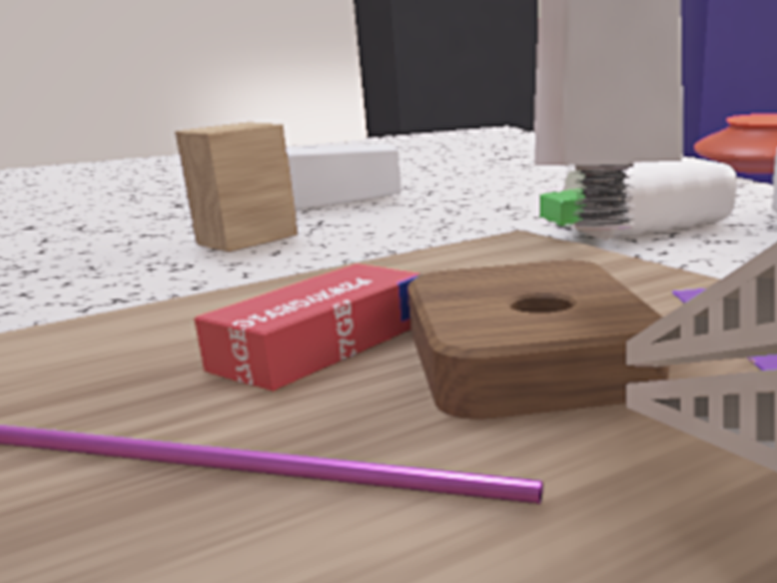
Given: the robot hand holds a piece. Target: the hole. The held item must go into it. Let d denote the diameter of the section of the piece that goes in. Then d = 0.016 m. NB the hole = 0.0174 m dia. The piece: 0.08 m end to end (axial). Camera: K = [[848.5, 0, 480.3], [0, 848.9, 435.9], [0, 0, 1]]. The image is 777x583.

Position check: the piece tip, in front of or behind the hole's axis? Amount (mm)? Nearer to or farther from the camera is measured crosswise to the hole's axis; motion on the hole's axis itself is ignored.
2.0 mm in front

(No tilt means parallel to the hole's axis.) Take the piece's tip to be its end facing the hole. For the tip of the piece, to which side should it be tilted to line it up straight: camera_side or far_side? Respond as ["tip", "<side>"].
["tip", "far_side"]

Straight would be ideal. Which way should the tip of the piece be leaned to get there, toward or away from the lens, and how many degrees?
Away from the lens, 8°
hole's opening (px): (541, 302)
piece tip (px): (603, 227)
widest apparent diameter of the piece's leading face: 56 px
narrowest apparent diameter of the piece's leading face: 4 px
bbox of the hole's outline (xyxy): [509, 293, 573, 312]
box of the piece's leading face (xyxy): [575, 225, 631, 230]
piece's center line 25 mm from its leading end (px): (604, 124)
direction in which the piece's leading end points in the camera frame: [0.03, 0.95, 0.31]
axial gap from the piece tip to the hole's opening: 20.4 mm
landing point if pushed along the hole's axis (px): (601, 304)
